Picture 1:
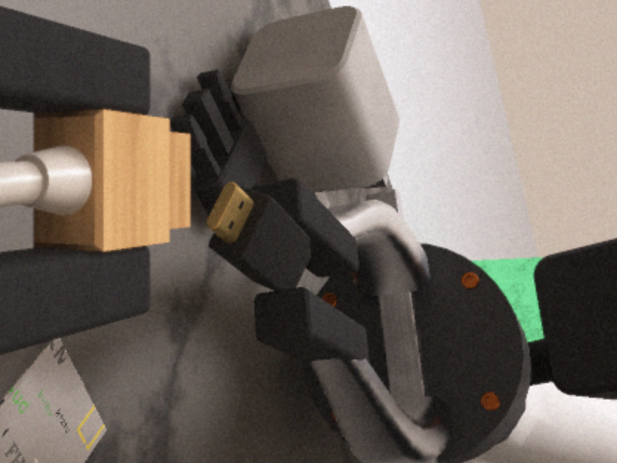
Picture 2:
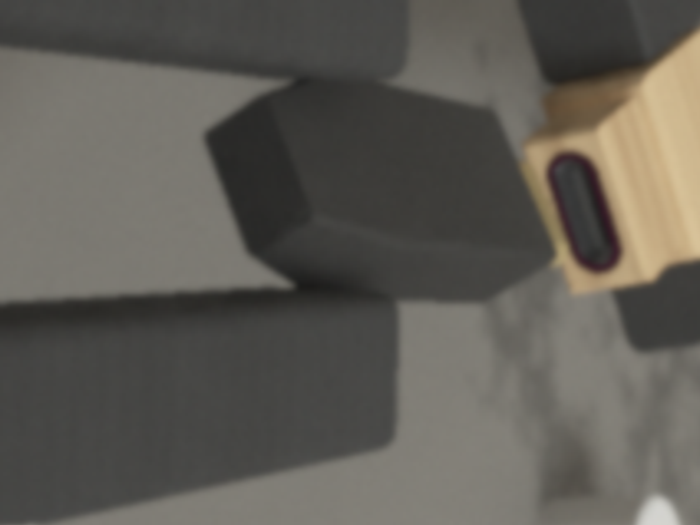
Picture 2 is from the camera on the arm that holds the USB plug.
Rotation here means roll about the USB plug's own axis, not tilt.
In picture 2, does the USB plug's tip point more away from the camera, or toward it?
away
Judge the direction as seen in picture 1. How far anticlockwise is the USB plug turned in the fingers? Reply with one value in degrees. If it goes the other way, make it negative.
-30
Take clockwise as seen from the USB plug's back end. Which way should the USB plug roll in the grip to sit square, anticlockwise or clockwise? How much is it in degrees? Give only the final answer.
30° clockwise
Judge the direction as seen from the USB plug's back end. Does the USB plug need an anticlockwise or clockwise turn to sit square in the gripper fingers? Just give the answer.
clockwise
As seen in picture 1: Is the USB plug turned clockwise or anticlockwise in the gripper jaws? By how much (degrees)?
30° clockwise
